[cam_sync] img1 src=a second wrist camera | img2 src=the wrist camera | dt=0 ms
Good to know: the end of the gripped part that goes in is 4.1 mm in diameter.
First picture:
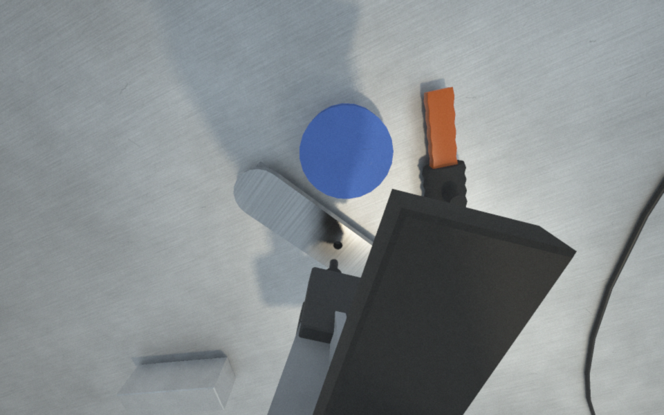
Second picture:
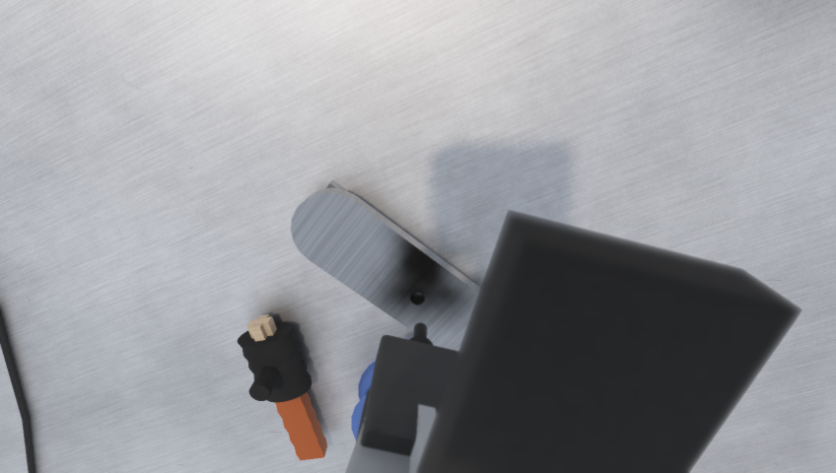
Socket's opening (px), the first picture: (337,245)
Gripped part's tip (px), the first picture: (333,262)
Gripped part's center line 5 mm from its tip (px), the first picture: (333,268)
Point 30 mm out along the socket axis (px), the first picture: (337,280)
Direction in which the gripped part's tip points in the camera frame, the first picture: [0.03, -0.38, 0.92]
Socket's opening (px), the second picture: (417,298)
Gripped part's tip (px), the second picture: (420,328)
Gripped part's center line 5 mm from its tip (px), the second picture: (420,337)
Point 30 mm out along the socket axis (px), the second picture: (412,354)
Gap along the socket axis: 16.7 mm
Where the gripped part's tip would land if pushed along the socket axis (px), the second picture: (422,300)
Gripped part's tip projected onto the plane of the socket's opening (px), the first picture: (334,244)
